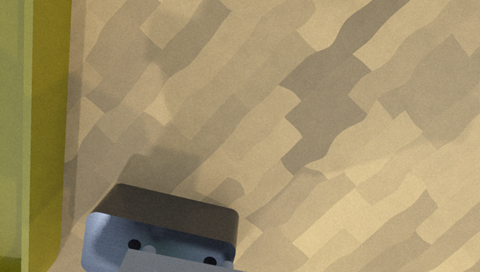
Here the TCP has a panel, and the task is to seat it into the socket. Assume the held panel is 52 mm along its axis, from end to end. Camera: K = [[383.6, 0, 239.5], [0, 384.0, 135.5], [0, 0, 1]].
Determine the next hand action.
Swing the panel's back end 3° left, pivoting on its leading end. Shift the panel 5.7 mm left and 2.5 mm farther from the camera. Then slide it straight in.
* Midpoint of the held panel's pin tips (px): [188, 257]
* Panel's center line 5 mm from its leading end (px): [186, 267]
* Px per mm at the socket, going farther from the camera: 2.5
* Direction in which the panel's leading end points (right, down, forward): [0.00, -0.30, 0.95]
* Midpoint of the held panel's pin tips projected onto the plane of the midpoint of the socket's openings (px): [190, 252]
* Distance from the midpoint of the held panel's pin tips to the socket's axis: 6.2 mm
